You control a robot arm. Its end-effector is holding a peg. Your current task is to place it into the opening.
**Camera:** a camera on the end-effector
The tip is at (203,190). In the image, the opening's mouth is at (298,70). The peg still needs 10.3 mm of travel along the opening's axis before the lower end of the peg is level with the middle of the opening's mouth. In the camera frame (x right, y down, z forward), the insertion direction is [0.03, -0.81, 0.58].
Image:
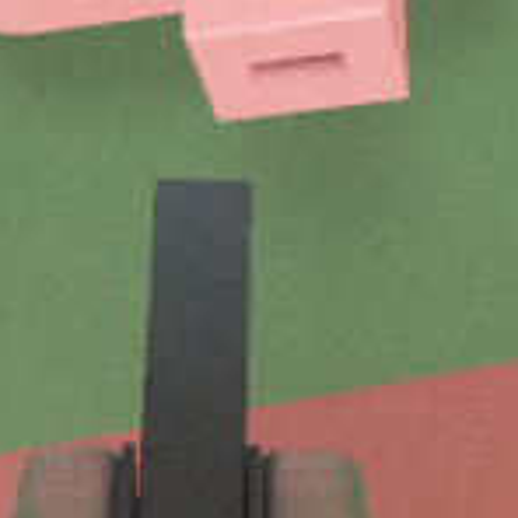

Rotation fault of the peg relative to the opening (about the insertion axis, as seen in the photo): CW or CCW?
CW

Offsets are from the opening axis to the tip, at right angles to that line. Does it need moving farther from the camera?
No.
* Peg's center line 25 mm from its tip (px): (191,503)
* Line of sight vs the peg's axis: 55 degrees
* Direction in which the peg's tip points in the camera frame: [0.03, -0.81, 0.58]
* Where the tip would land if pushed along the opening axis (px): (207,80)
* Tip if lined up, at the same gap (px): (298,180)
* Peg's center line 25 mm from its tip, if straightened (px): (191,503)
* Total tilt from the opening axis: 0 degrees
